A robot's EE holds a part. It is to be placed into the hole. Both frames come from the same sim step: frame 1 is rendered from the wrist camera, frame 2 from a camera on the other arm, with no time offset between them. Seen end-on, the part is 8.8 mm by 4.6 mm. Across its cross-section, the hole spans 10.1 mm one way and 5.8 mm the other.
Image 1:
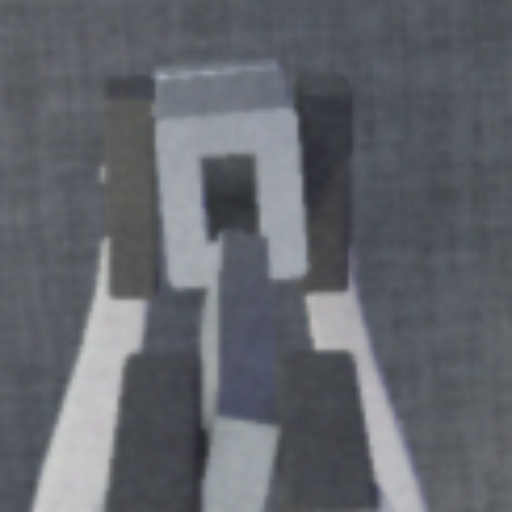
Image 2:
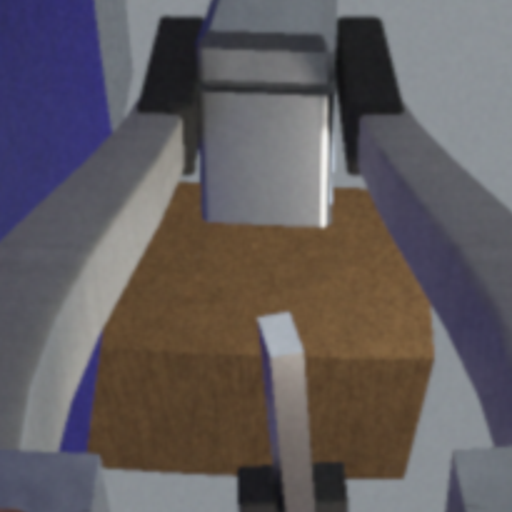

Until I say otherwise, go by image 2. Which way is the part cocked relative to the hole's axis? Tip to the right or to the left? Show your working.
Tip at (280, 334)
30 mm back along its center line: (292, 474)
If it were straight, that would be at (283, 477)
The difference has a component of 9.4 px to the right
At about 6.4 px/mm, that's 9.4 / 6.4 = 1.5 mm
Its tail end leans asin(1.5 / 30) = 3° that way, so its tip points to the left
=> Left
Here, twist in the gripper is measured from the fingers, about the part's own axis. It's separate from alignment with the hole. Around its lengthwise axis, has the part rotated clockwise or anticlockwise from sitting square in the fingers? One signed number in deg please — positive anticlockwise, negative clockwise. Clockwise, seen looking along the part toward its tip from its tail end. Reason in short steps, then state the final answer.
Across its tip, its midline runs from (264, 337) to (296, 331)
Square in the fingers, that would run from (263, 334) to (296, 333)
So it's rolled about 12° clockwise
=> -12
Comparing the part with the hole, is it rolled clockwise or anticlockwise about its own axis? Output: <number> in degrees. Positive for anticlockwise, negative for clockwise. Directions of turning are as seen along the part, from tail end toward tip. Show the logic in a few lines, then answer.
Across its tip, its midline runs from (264, 337) to (296, 331)
Matched to the hole, that would run from (263, 334) to (296, 334)
So it's rolled about 16° clockwise
=> -16
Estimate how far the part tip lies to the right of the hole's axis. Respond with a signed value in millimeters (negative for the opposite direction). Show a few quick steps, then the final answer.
Tip at (280, 334), hole at (271, 181)
Gap along the axis ≈ 25.9 mm
Pushed straight in, it lands at (278, 176)
Its miss has a component of 7.4 px to the right
Scale that way ≈ 7.91 px/mm
Offset = 7.4 / 7.91 = 0.9 mm
=> +0.9
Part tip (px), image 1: (235, 275)
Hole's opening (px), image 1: (232, 199)
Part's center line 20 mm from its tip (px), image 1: (235, 356)
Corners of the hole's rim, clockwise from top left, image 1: (201, 158), (255, 153), (262, 240), (209, 245)
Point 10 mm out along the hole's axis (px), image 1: (236, 230)
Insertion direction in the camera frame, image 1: [-0.19, -0.39, 0.90]
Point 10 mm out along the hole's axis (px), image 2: (272, 246)
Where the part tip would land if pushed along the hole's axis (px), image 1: (223, 189)
